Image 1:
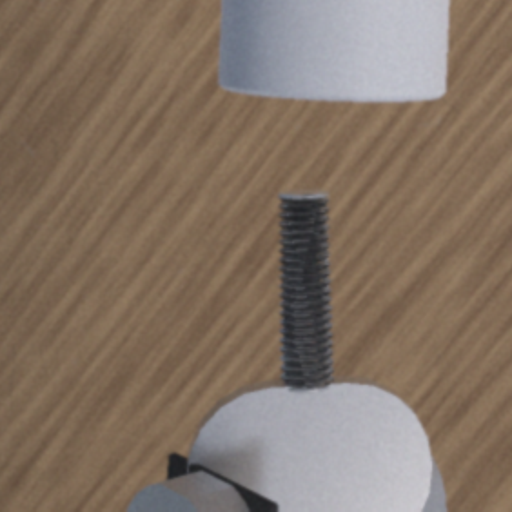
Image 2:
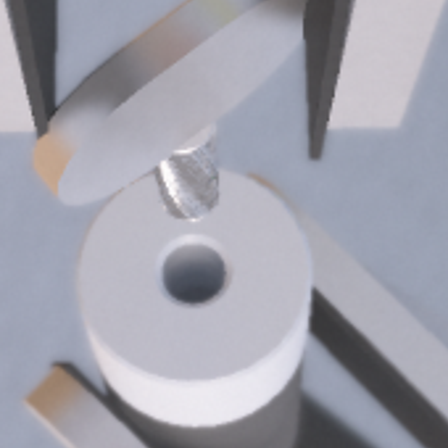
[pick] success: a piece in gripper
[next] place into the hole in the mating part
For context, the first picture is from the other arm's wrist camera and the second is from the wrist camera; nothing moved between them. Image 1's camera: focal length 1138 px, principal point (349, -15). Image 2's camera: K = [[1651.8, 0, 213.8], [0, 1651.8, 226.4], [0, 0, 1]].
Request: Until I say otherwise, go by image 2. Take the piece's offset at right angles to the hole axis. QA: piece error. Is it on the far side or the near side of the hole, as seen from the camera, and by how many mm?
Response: Far side, 3.1 mm

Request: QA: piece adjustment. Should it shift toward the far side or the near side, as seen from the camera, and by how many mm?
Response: Near side, 3.1 mm

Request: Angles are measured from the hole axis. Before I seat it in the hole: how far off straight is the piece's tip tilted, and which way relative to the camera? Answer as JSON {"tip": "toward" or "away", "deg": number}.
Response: {"tip": "away", "deg": 5}

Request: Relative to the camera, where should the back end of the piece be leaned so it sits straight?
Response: Away from the camera
